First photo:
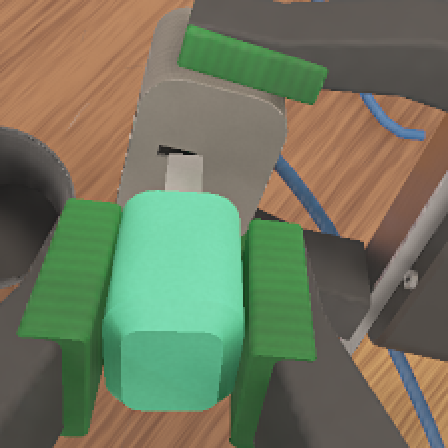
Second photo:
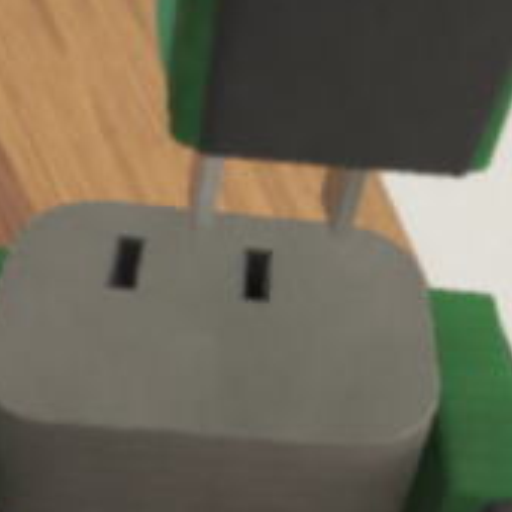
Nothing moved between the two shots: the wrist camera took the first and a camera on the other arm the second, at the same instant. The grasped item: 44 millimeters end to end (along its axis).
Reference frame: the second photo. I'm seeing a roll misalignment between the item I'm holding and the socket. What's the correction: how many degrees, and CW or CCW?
11.0° CW
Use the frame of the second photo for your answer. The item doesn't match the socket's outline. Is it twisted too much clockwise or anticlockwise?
anticlockwise
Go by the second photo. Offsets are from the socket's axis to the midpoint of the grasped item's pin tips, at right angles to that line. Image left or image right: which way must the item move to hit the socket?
Image left
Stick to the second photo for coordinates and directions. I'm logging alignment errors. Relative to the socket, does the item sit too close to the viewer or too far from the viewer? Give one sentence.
It sits too close to the viewer.
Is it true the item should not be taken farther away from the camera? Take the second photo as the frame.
No
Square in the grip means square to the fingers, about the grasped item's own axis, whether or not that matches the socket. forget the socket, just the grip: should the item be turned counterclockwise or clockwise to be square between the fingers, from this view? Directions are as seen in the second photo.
clockwise
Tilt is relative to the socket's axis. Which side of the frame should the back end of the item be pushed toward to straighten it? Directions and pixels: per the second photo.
Left
